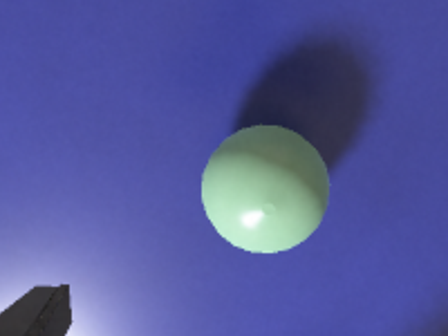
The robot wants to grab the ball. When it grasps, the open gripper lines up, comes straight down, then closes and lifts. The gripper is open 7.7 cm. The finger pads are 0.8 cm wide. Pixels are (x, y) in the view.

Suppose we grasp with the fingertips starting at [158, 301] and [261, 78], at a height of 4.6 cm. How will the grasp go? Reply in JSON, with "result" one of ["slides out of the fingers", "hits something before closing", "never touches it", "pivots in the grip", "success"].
{"result": "never touches it"}
